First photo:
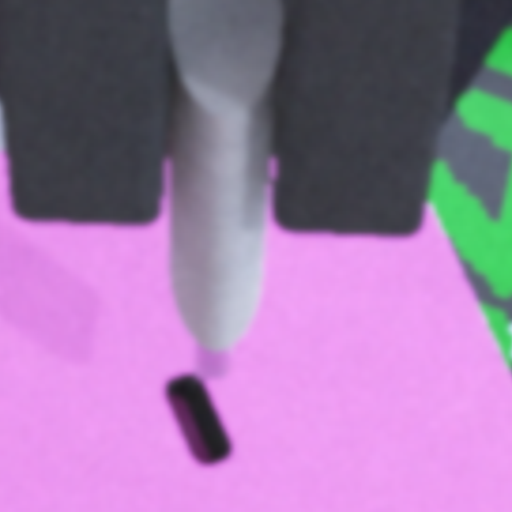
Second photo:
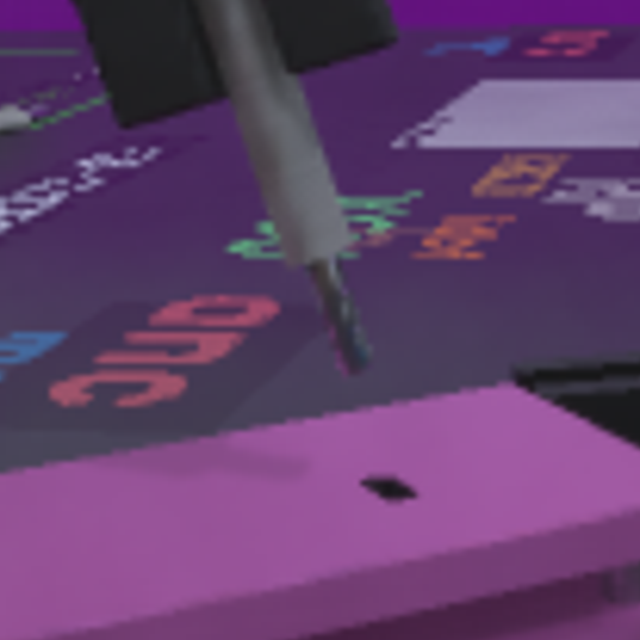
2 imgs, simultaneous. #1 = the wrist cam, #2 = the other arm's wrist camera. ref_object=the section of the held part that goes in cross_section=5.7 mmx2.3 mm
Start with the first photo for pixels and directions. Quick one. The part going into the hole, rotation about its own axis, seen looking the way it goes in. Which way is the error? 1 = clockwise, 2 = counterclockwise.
1
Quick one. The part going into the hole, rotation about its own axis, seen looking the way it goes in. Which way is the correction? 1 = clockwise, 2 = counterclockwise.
2
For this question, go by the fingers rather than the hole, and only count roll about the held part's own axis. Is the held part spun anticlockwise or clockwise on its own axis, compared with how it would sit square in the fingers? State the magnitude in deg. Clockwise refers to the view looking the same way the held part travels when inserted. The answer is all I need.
3° anticlockwise
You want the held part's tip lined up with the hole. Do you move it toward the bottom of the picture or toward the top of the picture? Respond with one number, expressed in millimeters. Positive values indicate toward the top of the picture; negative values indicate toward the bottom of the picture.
-1.6
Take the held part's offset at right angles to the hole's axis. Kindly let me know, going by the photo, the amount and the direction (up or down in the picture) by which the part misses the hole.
Up, 1.6 mm
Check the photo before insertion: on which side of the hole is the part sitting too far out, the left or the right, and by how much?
The left, 2.0 mm
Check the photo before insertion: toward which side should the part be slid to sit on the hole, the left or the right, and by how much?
The right, 2.0 mm
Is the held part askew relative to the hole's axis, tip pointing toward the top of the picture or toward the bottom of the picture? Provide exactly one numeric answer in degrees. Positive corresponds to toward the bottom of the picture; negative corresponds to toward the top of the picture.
7
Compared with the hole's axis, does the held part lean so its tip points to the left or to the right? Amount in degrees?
16° right
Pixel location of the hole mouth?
(198, 419)
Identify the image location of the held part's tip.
(212, 340)
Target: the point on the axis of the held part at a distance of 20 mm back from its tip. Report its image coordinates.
(219, 162)
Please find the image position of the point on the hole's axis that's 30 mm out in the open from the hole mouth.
(356, 238)
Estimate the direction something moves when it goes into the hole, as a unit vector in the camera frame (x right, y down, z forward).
[-0.30, 0.30, 0.90]
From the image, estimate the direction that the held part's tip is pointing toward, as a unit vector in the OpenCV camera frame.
[-0.03, 0.43, 0.90]
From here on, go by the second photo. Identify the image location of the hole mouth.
(389, 488)
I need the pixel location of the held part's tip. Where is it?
(358, 369)
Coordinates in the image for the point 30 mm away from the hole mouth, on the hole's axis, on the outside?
(370, 119)
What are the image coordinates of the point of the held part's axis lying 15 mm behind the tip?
(298, 190)
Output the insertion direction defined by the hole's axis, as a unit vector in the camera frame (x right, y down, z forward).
[0.03, 0.95, 0.30]
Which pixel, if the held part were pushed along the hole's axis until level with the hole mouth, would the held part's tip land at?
(364, 482)
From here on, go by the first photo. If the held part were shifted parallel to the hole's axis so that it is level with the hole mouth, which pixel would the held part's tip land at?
(168, 393)
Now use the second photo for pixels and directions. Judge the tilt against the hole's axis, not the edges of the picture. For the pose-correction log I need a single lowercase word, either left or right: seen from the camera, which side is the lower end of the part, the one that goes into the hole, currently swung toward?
right
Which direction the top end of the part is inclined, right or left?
It is inclined to the left.
